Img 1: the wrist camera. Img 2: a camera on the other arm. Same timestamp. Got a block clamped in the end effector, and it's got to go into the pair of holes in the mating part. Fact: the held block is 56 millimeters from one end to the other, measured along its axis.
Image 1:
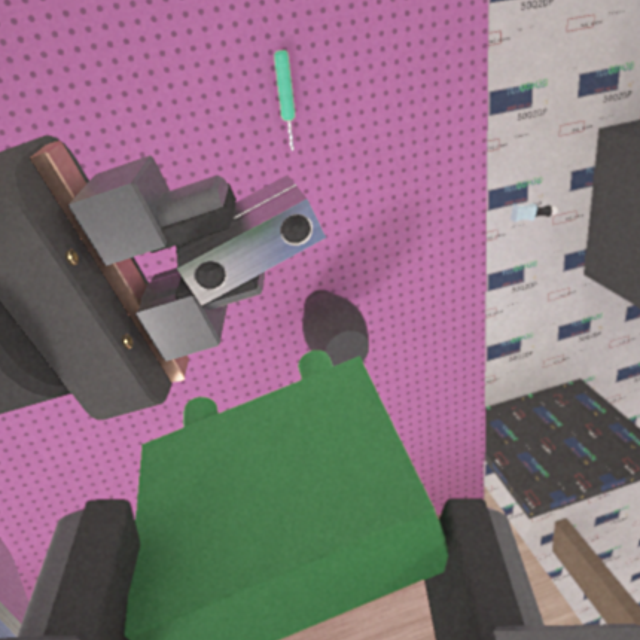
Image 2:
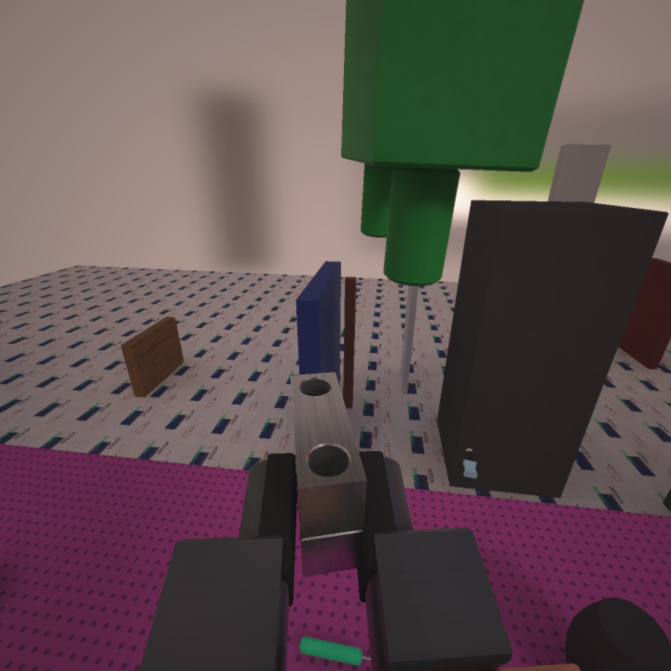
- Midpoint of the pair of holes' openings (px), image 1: [253, 252]
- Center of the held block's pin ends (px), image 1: [257, 385]
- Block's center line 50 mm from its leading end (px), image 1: [292, 568]
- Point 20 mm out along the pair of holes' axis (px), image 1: [264, 280]
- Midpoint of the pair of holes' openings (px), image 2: [320, 417]
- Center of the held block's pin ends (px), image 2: [391, 251]
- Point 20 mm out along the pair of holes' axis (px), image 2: [319, 349]
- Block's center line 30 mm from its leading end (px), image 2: [414, 35]
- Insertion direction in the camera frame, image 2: [-0.01, 0.91, 0.42]
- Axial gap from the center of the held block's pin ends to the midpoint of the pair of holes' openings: 45.2 mm
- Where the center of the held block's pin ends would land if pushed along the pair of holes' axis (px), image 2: [377, 446]
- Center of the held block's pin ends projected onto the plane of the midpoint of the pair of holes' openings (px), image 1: [235, 302]

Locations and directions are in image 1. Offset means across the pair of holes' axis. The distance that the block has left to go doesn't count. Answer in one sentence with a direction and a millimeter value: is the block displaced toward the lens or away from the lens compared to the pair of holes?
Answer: It is displaced 14.2 mm away from the lens.

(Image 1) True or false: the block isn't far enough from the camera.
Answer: False

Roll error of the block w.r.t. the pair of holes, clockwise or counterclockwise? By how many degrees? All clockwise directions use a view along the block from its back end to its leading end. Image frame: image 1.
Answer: Clockwise, 6 degrees

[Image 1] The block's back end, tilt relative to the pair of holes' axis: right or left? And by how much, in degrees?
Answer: Left, 3 degrees

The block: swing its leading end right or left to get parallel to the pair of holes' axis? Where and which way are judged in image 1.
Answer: Left

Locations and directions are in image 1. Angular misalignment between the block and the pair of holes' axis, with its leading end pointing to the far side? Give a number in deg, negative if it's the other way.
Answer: -1

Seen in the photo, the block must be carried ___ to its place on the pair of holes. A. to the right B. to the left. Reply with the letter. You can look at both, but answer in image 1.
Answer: A

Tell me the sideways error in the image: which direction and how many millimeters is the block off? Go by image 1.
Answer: Left, 10.1 mm

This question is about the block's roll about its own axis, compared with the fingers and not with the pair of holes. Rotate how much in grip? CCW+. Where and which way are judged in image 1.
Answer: -22°

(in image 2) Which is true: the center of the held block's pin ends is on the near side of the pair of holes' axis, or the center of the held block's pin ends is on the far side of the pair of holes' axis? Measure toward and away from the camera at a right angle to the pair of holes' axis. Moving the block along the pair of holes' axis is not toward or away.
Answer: Near side

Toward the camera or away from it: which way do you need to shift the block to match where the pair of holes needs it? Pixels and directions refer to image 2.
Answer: Away
